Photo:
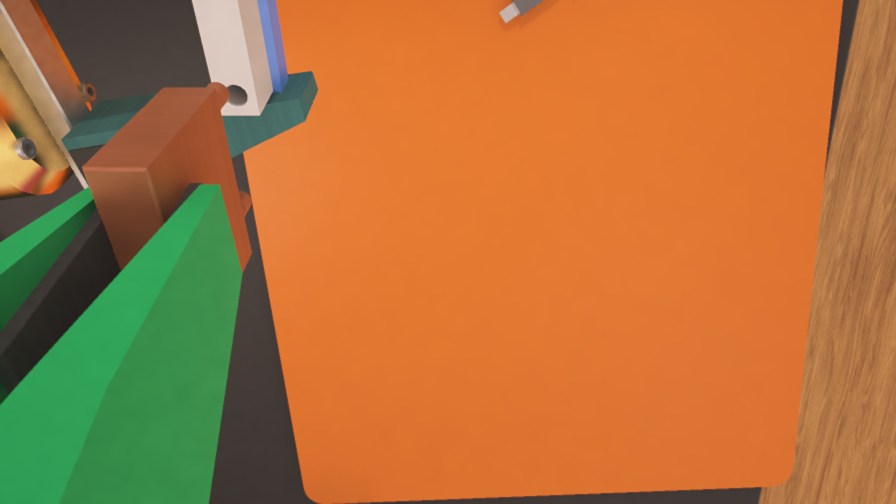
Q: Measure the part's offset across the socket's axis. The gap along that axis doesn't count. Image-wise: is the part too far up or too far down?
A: Too far down

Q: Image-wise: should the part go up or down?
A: Up

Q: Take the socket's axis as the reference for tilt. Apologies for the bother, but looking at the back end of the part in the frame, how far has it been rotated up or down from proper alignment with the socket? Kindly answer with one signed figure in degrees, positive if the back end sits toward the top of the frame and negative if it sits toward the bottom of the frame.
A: +2.1°

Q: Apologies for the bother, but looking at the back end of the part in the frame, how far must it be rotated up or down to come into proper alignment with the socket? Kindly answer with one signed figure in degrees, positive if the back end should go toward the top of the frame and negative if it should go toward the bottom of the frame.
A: -2.1°
